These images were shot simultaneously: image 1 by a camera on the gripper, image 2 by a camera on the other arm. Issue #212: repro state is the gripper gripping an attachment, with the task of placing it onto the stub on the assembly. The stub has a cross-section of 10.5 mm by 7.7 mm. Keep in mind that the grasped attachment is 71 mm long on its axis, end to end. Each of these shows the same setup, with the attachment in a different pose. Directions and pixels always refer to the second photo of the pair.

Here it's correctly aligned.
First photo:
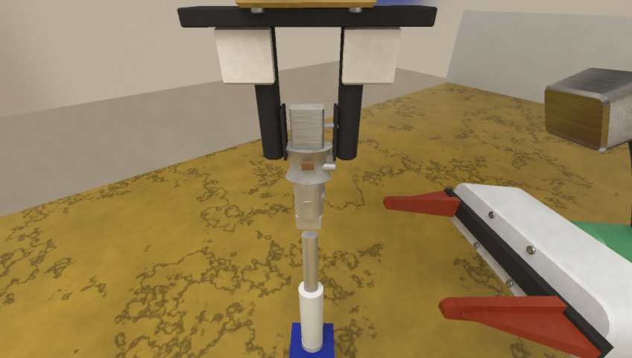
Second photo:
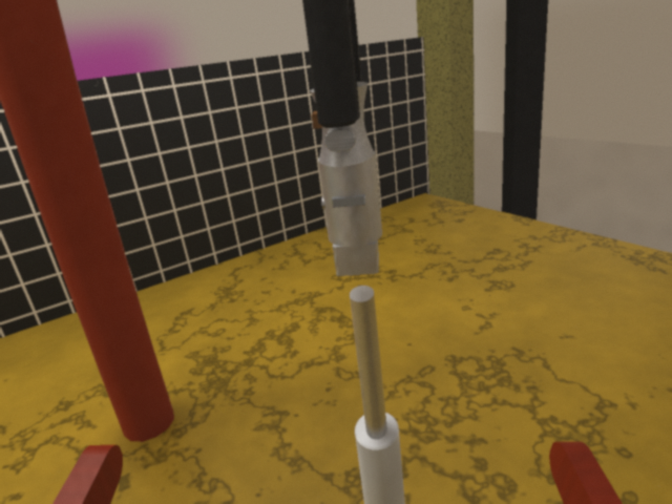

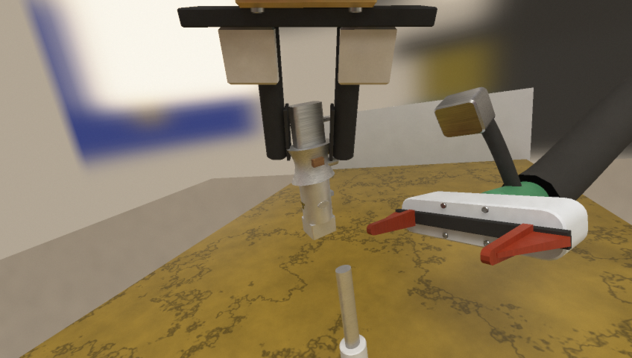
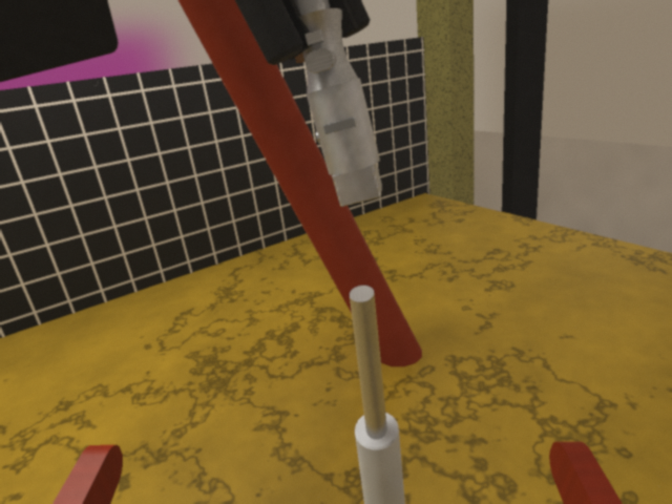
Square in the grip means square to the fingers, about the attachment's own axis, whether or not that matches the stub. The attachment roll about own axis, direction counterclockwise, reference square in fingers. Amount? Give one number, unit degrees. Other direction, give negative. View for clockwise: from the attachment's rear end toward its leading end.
31

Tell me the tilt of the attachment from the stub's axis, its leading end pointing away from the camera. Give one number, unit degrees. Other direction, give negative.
-4

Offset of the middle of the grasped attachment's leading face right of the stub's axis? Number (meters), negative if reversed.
0.003

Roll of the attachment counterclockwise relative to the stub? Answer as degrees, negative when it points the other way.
-1

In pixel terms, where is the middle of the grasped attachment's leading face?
[362, 195]

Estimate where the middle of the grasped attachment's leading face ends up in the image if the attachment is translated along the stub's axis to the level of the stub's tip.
[370, 277]

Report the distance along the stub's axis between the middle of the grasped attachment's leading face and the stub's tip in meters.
0.028 m

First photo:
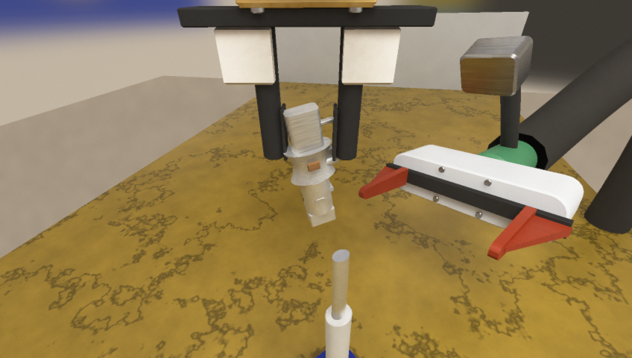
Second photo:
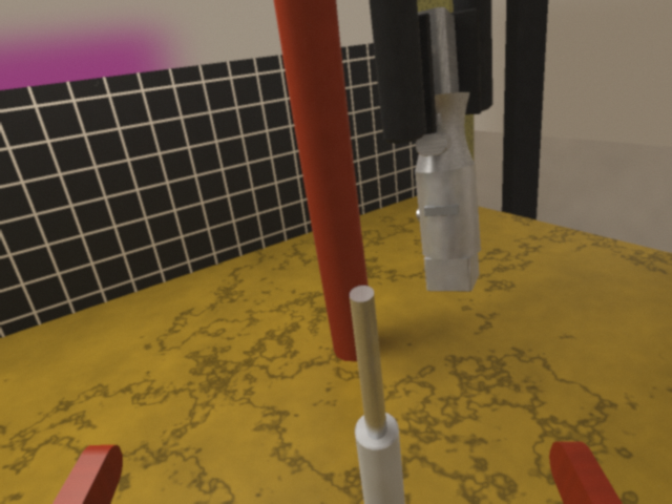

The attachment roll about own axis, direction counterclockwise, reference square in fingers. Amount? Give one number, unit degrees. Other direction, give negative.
19

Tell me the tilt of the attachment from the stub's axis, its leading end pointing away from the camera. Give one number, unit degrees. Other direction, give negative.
-10

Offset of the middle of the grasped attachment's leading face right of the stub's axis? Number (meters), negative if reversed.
0.027

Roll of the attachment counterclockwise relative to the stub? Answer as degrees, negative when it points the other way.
-18

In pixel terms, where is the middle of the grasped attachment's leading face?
[453, 282]

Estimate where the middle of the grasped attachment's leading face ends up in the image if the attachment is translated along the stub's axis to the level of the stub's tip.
[454, 299]

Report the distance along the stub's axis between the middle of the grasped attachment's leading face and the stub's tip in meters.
0.005 m

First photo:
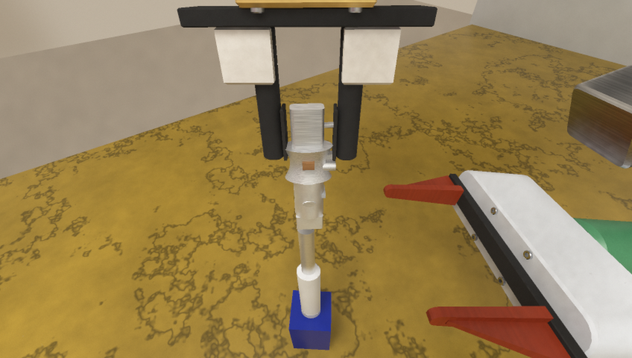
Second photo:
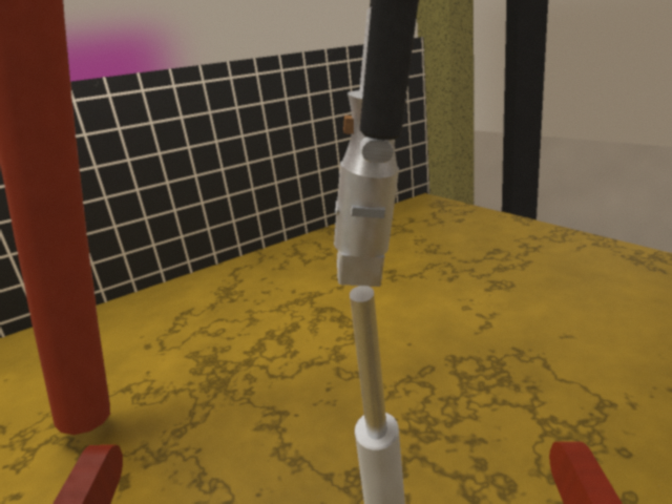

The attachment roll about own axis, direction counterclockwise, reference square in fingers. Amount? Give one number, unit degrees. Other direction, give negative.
4

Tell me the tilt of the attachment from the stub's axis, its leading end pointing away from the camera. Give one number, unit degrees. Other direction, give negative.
1

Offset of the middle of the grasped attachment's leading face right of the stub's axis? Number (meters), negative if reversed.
0.000

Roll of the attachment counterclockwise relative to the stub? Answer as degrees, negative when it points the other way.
6

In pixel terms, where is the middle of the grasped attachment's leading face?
[358, 274]

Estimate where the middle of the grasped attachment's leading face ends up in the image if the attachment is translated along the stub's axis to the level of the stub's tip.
[360, 297]

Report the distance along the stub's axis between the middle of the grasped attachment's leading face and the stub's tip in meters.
0.008 m

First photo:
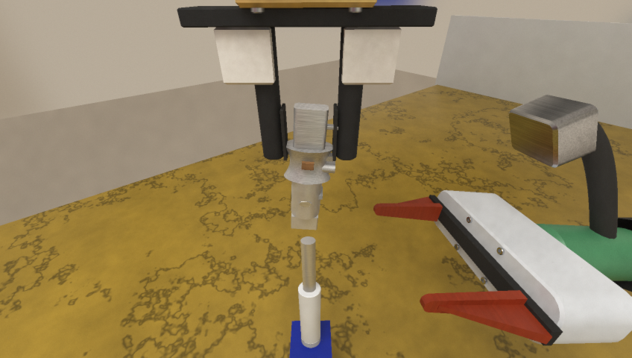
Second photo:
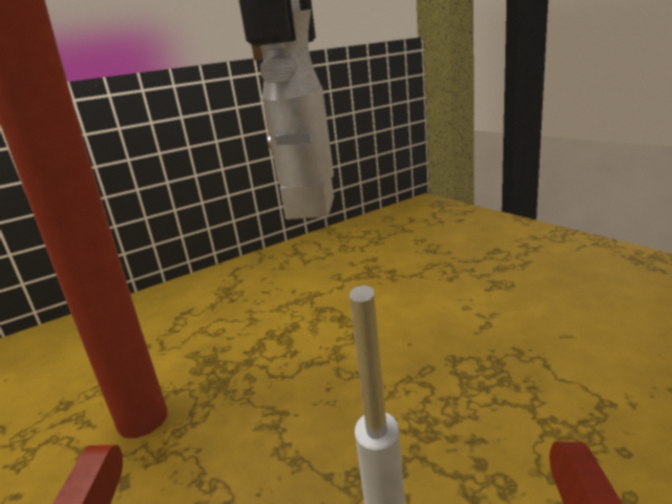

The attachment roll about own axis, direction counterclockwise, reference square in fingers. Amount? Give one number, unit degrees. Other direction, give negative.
0

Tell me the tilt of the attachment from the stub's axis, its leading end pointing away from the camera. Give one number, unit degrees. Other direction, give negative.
4

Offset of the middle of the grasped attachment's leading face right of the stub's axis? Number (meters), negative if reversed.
-0.012

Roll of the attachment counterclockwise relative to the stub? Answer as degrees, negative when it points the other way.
-1

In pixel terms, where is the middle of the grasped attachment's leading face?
[310, 207]

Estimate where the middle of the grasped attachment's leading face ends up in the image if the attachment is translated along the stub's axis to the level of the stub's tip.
[323, 293]

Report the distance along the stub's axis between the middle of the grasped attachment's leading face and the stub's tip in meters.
0.029 m

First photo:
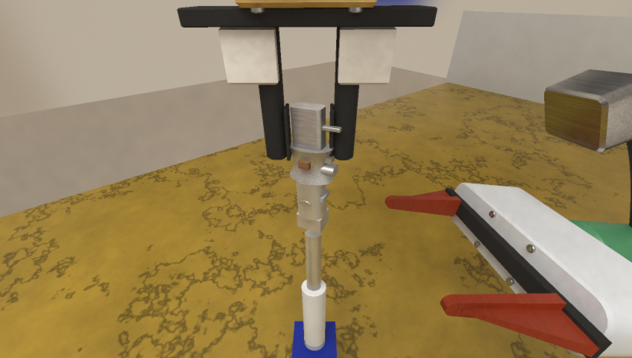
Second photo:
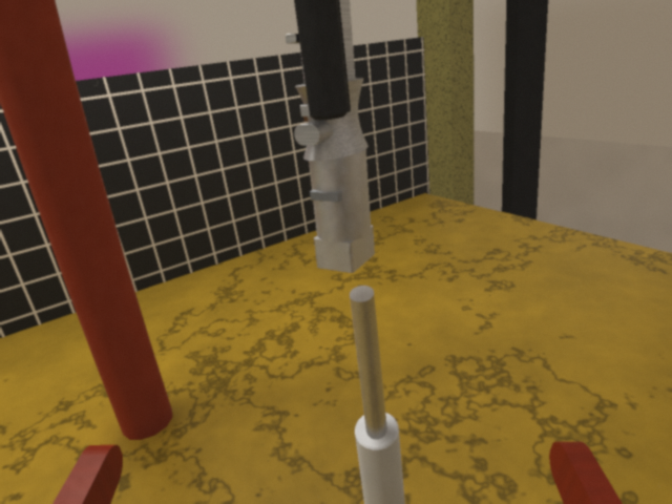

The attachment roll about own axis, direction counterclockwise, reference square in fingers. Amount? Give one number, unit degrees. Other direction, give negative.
-25

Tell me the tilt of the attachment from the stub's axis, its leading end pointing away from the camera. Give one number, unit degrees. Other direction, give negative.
-1

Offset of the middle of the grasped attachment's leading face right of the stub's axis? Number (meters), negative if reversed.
-0.003

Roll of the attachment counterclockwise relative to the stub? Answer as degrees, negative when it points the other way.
-25

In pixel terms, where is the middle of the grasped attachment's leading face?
[346, 261]

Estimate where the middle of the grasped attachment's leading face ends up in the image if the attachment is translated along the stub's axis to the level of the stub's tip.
[350, 294]

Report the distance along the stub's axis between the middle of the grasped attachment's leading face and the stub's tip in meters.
0.012 m
